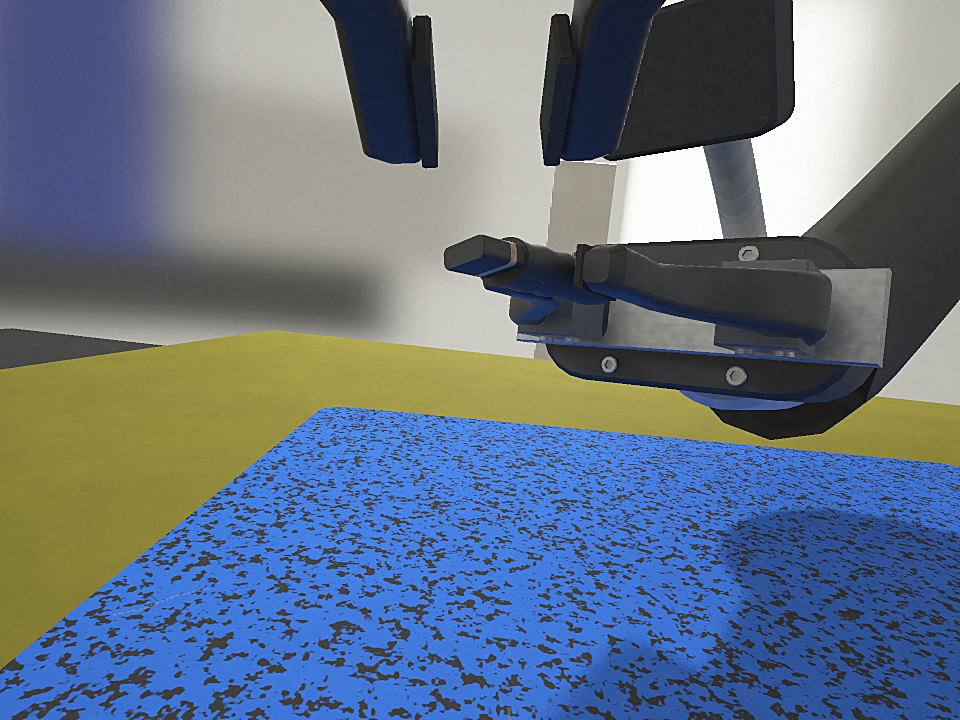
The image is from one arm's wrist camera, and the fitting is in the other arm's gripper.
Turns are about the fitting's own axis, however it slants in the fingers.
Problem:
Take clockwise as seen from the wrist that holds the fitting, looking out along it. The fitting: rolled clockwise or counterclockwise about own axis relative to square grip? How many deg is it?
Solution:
Clockwise, 12.4°

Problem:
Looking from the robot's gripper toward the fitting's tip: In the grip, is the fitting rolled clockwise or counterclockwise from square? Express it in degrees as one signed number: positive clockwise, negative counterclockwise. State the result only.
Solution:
12.4

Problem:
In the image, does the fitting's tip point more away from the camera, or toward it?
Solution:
Toward

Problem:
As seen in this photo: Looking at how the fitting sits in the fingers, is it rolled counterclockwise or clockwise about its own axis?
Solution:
Counterclockwise
